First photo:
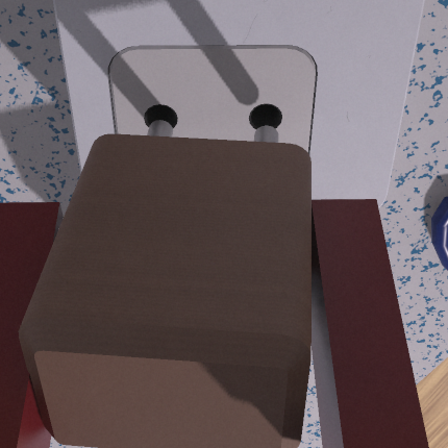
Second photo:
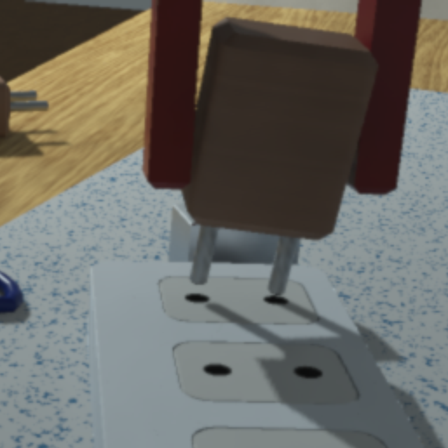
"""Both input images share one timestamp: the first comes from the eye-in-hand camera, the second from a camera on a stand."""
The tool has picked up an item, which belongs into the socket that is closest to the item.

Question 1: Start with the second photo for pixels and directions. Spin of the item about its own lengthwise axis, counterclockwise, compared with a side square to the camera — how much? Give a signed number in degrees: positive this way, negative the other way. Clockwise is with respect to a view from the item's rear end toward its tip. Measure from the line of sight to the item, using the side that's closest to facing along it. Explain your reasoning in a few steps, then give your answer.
Across its tip, its midline runs from (189, 281) to (284, 293)
Square to the camera, that would run from (189, 277) to (284, 297)
So it's rolled about 13° counterclockwise
Answer: 13

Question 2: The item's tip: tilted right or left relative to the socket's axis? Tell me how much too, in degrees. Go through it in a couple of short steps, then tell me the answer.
Tip at (236, 287)
50 mm back along its center line: (284, 79)
If it were straight, that would be at (259, 76)
The difference has a component of 25.5 px right
At about 4.61 px/mm, that's 25.5 / 4.61 = 5.5 mm
Its rear end leans asin(5.5 / 50) = 6° that way, so its tip points left
Answer: Left, 6°

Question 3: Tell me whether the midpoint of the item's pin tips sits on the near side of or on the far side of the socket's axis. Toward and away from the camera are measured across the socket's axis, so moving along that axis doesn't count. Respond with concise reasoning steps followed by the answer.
The second photo: tip at (236, 287), socket at (236, 299)
The first photo: tip at (213, 131), socket at (213, 118)
Let g be the gap along the axis, d the offset away from the second photo's camera, and s the offset to the right in the second photo
s ≈ -0.3 mm
In the second photo it looks 2.9 mm out along the axis: 0.93 g + 0.37 d = 2.9
In the first photo it looks 2.4 mm out along the axis: 0.55 g + 0.82 d - 0.15 s = 2.4
Solving: g = 2.7 mm, d = 1.1 mm
Answer: Far side

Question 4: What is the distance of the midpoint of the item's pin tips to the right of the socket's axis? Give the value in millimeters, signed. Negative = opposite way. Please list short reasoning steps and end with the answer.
Tip at (236, 287), socket at (236, 299)
Gap along the axis ≈ 2.7 mm
Pushed straight in, it lands at (235, 297)
Its miss has a component of 1.1 px left
Scale that way ≈ 4.2 px/mm
Offset = 1.1 / 4.2 = 0.3 mm
Answer: -0.3
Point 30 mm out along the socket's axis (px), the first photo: (214, 229)
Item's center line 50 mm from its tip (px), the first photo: (175, 345)
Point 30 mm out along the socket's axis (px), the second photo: (249, 177)
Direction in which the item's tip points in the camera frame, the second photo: [-0.13, 0.87, 0.48]
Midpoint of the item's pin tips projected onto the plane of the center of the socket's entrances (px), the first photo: (213, 123)

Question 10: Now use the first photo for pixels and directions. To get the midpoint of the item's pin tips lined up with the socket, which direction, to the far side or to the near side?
Near side

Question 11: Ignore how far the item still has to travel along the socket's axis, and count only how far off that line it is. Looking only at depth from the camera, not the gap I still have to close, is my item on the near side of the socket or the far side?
It's on the far side.
